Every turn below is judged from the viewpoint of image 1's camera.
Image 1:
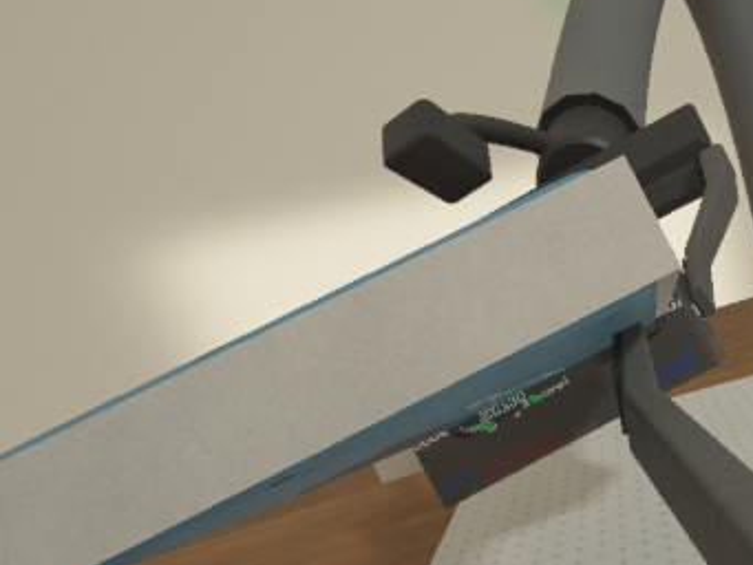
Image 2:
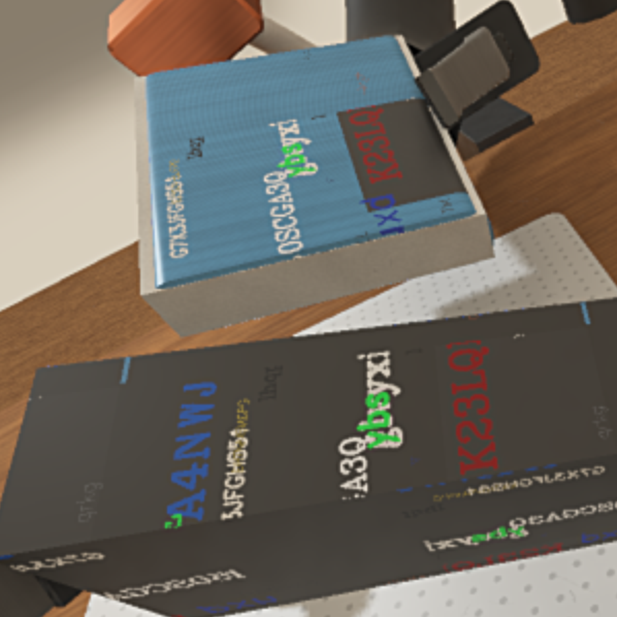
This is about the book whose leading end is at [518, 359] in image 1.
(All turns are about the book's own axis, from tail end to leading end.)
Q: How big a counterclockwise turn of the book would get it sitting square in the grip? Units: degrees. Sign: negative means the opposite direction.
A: -20

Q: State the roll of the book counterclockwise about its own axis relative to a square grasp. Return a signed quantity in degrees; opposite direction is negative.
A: 20
